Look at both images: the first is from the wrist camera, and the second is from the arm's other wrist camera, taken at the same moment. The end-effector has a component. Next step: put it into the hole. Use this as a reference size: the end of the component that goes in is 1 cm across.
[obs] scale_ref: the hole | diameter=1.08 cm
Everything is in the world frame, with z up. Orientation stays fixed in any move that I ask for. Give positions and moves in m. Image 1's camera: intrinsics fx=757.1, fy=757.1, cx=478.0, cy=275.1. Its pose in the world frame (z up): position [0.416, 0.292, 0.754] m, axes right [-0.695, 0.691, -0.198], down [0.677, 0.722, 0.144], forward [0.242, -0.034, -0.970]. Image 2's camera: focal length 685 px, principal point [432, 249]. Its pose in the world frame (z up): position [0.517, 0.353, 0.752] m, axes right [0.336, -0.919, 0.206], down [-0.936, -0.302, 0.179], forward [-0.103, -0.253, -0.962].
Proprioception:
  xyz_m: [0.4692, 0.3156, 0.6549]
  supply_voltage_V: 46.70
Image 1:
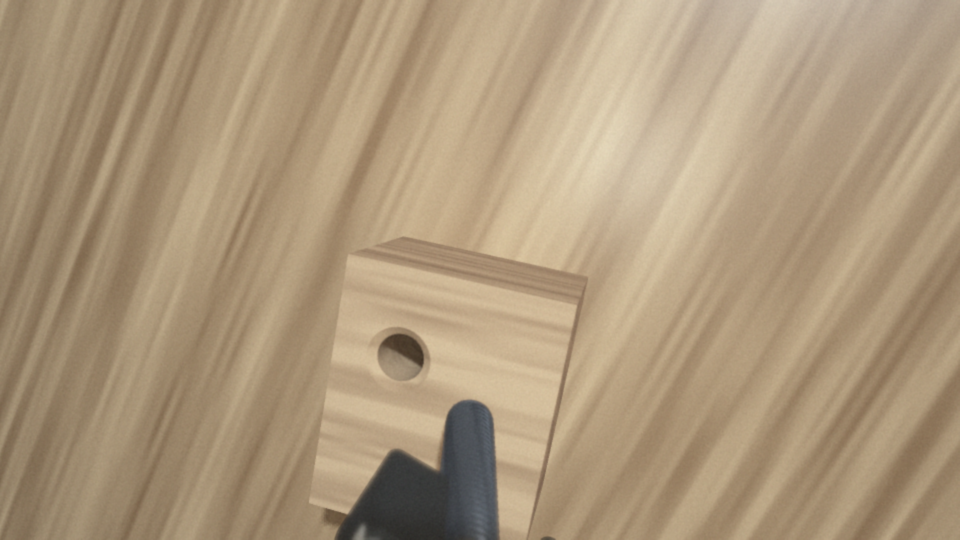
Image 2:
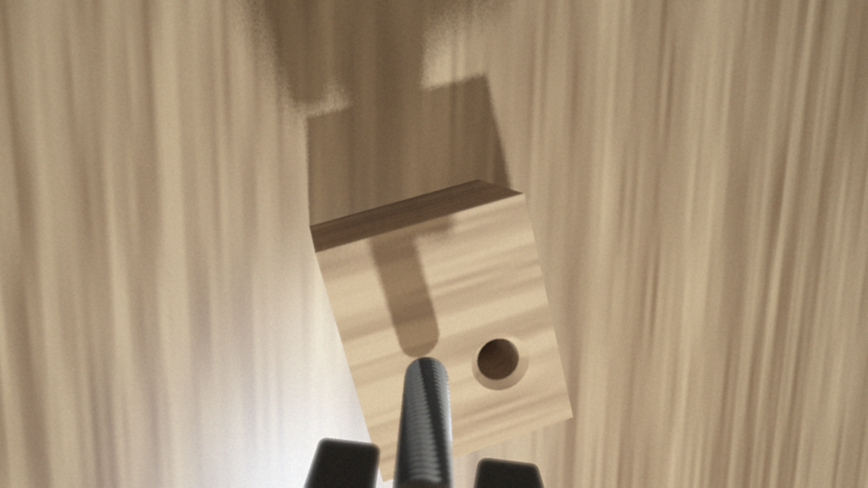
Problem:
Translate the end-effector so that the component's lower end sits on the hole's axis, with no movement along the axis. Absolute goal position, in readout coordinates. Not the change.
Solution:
[0.4750, 0.2962, 0.6549]
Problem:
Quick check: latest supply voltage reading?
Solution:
46.70 V
